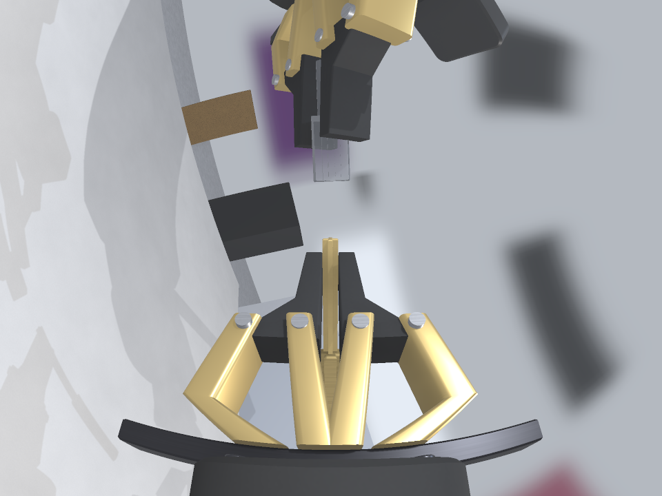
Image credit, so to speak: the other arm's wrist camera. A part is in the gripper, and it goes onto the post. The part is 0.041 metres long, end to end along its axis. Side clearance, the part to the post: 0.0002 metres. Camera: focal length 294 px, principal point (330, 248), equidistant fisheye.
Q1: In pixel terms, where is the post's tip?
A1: (330, 238)
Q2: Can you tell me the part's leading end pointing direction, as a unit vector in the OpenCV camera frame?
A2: [0.04, 0.97, 0.26]
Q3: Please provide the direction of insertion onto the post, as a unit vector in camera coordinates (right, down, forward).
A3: [0.00, 0.98, 0.22]
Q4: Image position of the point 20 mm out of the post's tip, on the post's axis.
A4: (330, 180)
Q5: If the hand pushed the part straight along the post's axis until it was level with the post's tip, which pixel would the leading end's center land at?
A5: (332, 240)
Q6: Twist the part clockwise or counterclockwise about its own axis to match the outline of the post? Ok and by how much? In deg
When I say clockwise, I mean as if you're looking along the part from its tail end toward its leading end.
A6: 1° counterclockwise
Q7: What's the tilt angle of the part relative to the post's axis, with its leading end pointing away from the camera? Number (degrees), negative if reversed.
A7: 2
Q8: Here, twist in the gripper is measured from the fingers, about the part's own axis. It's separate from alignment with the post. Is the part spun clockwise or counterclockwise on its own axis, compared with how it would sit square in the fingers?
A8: Clockwise
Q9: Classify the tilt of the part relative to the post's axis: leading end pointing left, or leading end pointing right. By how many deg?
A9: 2° right
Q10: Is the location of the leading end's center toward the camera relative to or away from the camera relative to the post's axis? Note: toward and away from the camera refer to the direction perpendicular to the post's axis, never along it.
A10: Toward
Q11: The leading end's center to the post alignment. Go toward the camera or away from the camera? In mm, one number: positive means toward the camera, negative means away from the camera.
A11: -4
